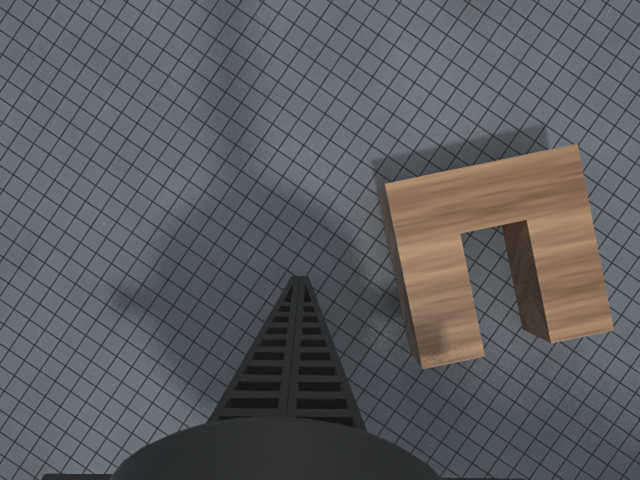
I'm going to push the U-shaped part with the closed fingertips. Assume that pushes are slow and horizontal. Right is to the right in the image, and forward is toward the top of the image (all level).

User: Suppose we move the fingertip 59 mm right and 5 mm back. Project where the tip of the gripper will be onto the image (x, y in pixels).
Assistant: (438, 298)

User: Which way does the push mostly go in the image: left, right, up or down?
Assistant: right

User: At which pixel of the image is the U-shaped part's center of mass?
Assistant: (485, 246)

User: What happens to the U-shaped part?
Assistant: It slides, and turns counterclockwise by about 15° (seen from above).

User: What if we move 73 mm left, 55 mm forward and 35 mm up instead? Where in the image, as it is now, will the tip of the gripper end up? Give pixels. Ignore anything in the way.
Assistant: (80, 137)
